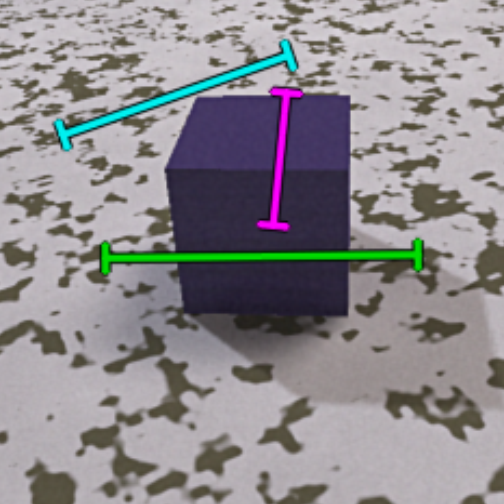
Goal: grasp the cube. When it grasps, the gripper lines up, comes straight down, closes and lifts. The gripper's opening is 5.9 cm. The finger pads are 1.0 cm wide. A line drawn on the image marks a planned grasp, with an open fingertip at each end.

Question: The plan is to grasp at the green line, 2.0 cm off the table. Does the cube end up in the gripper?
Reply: No
